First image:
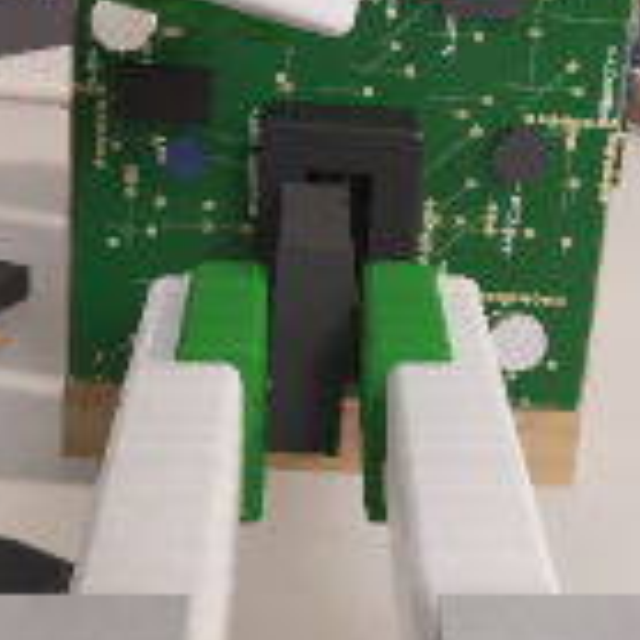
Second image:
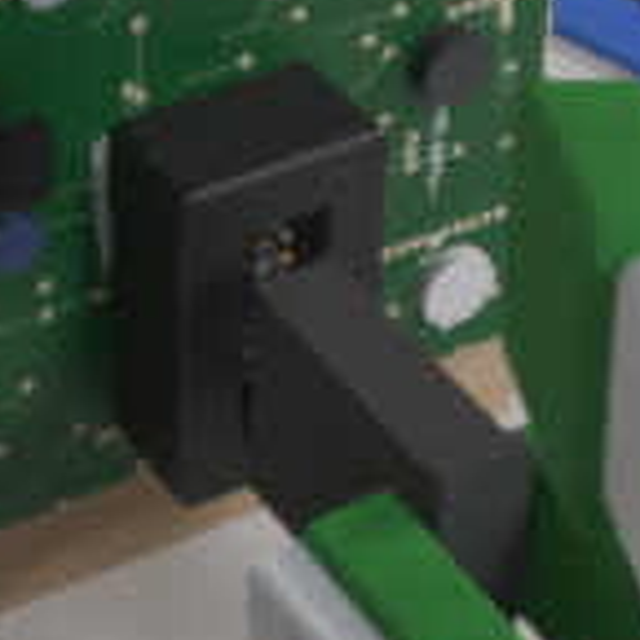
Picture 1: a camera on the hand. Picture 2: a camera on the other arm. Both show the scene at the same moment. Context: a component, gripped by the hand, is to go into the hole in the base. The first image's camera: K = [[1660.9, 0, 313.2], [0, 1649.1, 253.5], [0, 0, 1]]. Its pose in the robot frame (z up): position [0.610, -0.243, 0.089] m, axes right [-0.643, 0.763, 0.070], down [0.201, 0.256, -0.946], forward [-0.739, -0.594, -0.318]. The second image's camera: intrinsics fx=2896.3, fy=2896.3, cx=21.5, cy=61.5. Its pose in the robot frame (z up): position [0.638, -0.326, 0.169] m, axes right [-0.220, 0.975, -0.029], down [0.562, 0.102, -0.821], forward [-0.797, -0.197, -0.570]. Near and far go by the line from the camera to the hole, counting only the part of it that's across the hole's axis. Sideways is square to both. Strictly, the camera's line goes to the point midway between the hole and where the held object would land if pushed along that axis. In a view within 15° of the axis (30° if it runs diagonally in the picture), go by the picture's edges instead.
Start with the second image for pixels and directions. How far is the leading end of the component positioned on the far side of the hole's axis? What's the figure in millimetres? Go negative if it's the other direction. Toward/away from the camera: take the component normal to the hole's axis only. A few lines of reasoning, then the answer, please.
The second image: leading end at [287, 371], hole at [284, 326]
The first image: leading end at [309, 269], hole at [333, 259]
Let g be the gap along the axis, d the offset away from the second image's camera, and s the offset to the right in the second image
s ≈ -2.0 mm
In the second image it looks 2.5 mm out along the axis: 0.76 g + 0.64 d = 2.5
In the first image it looks 1.0 mm out along the axis: 0.32 g + 0.85 d - 0.42 s = 1.0
Solving: g = 4.6 mm, d = -1.5 mm
Answer: -1.5
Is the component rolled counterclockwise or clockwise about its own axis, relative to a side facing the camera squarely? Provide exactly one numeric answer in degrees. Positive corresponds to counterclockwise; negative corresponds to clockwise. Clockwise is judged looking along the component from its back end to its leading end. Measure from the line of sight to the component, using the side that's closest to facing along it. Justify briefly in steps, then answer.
Across its leading end, its midline runs from [248, 386] to [326, 357]
Square to the camera, that would run from [254, 402] to [321, 341]
So it's rolled about 32° clockwise
Answer: -32
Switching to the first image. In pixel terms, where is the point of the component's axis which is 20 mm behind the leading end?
[309, 339]
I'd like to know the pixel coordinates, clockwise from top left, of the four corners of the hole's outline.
[305, 169], [374, 174], [359, 345], [293, 341]
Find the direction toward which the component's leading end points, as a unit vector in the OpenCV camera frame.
[0.00, -0.32, 0.95]
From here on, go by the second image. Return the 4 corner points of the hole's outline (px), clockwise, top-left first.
[243, 235], [331, 204], [322, 412], [239, 444]
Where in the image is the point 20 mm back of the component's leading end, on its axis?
[447, 545]
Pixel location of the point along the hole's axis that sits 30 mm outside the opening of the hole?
[526, 585]
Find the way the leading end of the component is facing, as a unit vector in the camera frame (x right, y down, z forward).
[-0.46, -0.50, 0.74]
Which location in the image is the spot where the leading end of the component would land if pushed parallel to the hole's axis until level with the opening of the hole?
[254, 335]
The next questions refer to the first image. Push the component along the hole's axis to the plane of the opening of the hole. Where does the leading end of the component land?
[309, 255]
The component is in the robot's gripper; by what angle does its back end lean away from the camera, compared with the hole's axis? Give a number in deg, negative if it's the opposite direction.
0
